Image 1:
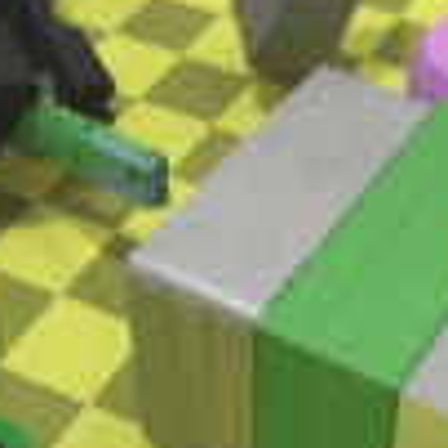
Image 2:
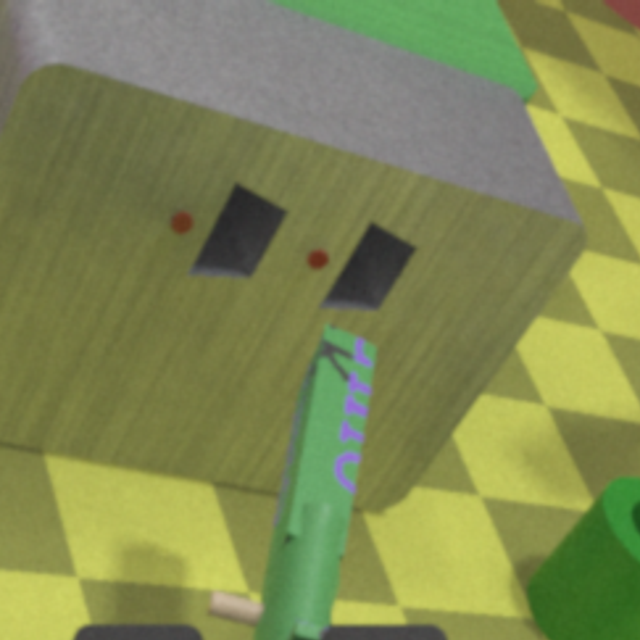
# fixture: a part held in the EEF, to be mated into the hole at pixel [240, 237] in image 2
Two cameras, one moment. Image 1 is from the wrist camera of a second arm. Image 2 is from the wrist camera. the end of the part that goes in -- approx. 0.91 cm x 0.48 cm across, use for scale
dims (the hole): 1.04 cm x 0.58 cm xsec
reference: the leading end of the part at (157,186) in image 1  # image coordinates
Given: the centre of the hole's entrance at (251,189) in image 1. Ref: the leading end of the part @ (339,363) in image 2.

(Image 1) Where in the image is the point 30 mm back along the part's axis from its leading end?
(57,134)
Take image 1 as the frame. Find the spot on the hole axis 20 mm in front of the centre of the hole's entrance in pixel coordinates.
(148,146)
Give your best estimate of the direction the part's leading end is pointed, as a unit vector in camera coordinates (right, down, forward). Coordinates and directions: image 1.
[0.66, 0.35, -0.67]
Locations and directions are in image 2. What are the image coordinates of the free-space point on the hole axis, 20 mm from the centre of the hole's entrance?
(289,397)
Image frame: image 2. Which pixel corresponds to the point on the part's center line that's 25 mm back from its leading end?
(297,603)
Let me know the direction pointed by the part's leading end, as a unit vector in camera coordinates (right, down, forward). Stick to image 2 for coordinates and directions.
[0.13, -0.86, 0.50]
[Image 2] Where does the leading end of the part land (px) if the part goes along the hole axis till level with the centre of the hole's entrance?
(304,260)
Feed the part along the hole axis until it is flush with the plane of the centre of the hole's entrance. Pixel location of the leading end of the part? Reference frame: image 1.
(228,216)
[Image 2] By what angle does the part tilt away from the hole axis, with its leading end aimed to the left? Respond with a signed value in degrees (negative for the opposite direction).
-21
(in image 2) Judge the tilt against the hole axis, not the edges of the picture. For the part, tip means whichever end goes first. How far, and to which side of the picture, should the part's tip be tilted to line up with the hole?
21° to the left
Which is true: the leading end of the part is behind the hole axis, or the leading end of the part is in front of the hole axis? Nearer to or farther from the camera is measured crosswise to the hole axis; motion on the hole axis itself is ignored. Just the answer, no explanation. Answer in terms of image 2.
behind
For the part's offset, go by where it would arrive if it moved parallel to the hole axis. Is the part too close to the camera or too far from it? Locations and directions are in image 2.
Too far
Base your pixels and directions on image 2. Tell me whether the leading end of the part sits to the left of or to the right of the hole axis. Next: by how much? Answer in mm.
right, 4.8 mm
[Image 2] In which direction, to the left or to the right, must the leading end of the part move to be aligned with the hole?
left
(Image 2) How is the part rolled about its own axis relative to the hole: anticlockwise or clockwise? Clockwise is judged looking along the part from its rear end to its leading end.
anticlockwise
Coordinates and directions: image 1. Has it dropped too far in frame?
Yes
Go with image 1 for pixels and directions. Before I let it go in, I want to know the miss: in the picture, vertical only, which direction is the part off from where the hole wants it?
Down
